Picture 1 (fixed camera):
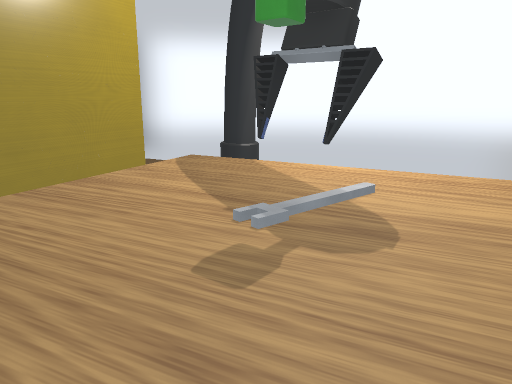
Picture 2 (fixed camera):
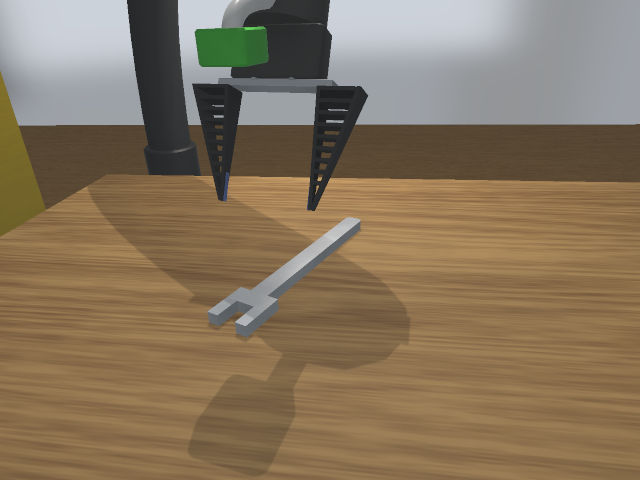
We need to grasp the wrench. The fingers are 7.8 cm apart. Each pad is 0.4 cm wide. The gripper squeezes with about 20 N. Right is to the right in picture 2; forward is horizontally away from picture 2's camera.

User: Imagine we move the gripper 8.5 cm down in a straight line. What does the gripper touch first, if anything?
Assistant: The table
